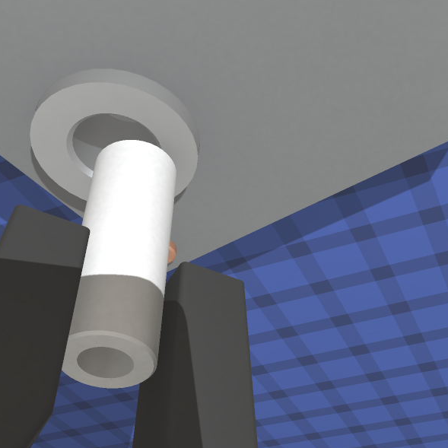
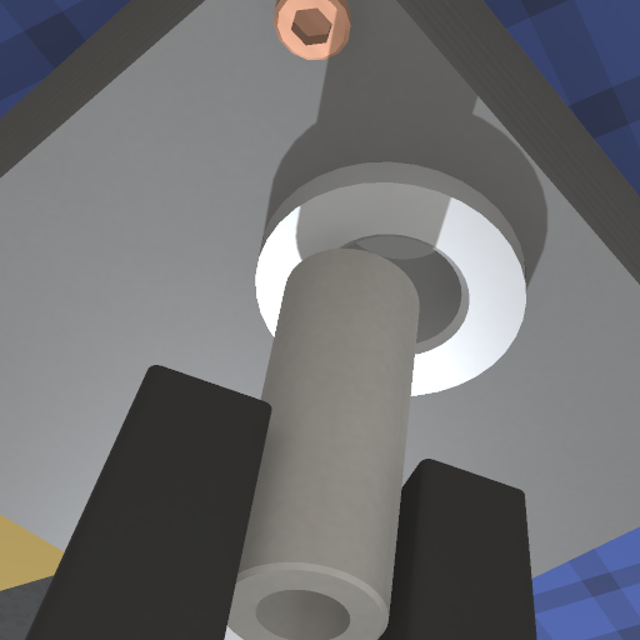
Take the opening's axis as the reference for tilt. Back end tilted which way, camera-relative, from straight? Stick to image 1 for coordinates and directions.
Toward the camera.

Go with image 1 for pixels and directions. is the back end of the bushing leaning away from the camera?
no

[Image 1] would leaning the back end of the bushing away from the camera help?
yes

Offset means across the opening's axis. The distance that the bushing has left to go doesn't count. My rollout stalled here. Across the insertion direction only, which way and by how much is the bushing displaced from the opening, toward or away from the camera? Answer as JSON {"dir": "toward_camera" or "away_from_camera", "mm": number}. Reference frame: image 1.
{"dir": "away_from_camera", "mm": 0.6}

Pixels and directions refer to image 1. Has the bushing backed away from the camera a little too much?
Yes

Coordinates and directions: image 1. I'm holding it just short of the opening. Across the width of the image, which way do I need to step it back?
To the left.
